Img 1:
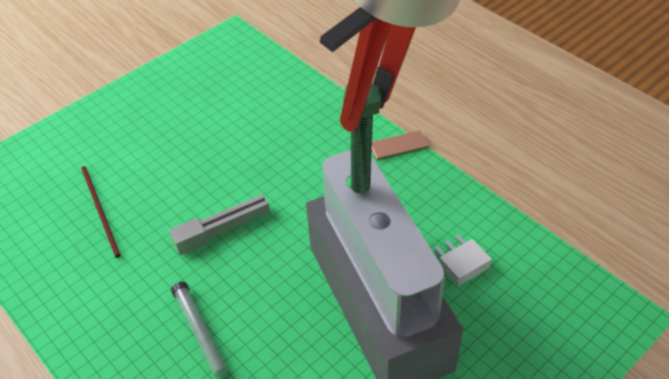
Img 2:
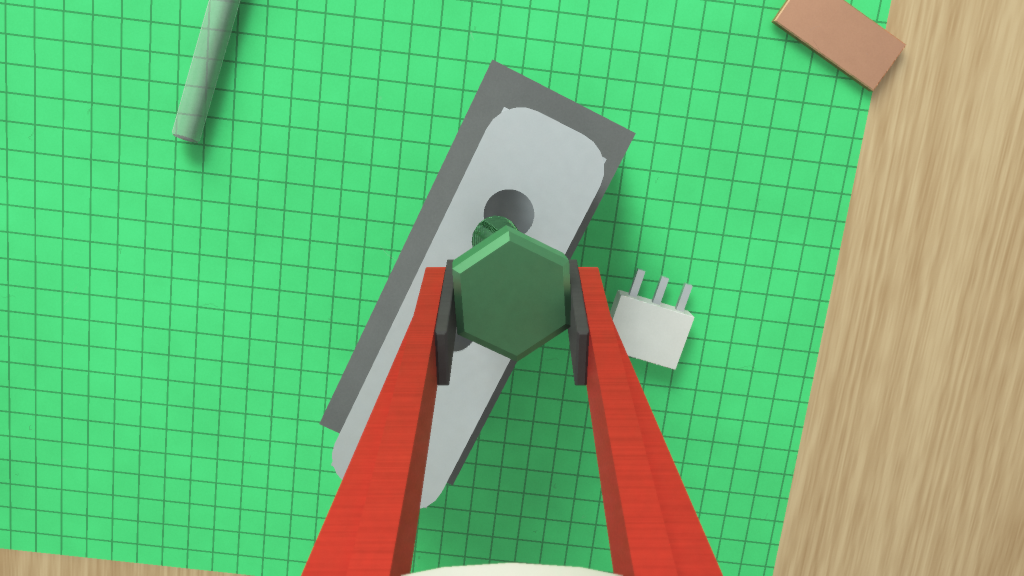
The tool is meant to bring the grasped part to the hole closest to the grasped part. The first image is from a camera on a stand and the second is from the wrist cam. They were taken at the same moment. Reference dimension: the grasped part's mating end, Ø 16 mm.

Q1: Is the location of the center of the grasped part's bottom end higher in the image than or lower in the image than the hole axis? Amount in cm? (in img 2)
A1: lower, 0.8 cm
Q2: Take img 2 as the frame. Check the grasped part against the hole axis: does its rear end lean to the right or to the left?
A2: right
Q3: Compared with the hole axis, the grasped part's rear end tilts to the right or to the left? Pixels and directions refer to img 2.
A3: right
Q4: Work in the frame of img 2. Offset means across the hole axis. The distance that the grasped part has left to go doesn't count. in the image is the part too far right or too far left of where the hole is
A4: too far left
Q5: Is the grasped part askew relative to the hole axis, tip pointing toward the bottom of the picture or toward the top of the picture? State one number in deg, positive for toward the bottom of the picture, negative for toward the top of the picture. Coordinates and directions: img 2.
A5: 0.8
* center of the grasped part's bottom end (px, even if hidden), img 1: (360,187)
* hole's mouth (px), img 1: (356,181)
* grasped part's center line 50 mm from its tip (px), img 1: (361,138)
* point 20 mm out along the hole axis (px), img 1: (355,164)
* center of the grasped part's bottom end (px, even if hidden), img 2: (496,239)
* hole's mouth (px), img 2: (509,214)
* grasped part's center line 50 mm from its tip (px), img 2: (503,265)
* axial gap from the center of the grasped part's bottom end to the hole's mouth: 0.3 cm
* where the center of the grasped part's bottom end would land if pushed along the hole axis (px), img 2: (496,238)
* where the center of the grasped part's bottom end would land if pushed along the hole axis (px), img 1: (360,189)
